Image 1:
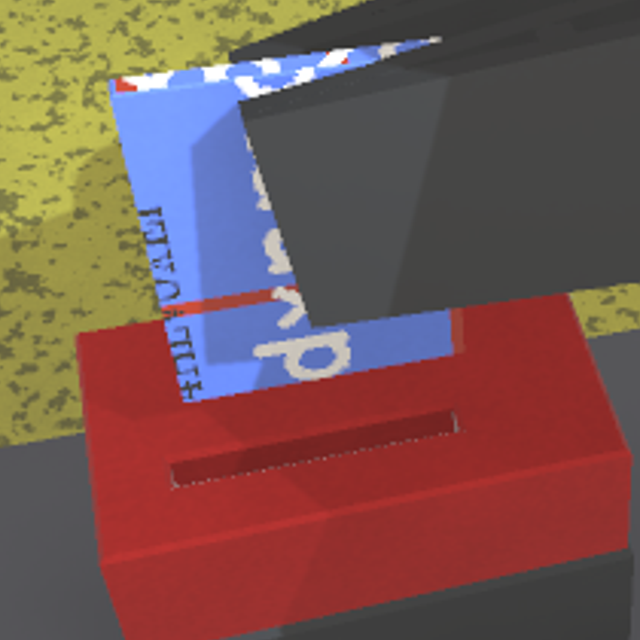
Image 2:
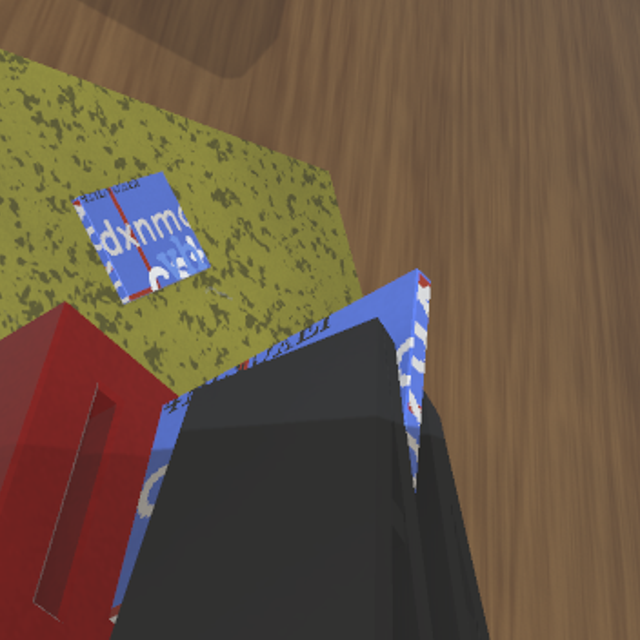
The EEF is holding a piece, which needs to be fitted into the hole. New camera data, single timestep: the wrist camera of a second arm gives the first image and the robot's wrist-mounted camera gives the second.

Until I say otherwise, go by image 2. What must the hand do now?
Shift the piece 4 mm toward the top of the picture and 1 mm toward the viewer. Then push it straight in.
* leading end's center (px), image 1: (325, 370)
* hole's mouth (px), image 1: (316, 443)
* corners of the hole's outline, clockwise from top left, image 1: (168, 459), (452, 404), (459, 427), (172, 483)
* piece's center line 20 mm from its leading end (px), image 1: (299, 192)
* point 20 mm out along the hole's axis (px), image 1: (287, 275)
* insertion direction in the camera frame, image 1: [-0.07, 0.67, 0.74]
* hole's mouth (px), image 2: (82, 493)
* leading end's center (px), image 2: (144, 511)
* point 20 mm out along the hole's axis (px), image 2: (243, 407)
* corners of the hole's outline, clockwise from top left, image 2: (101, 386), (120, 401), (60, 616), (38, 599)
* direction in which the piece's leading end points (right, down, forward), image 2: [-0.80, 0.49, 0.34]
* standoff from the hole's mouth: 5 mm
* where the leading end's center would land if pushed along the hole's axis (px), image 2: (105, 532)
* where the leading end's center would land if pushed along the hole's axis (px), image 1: (331, 408)
